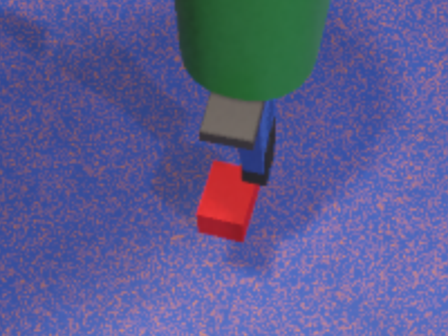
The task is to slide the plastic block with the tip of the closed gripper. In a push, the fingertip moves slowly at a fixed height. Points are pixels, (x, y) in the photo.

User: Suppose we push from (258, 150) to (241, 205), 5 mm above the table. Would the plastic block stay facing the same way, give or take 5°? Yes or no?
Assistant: No

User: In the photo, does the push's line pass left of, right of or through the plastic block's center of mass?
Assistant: Right of it
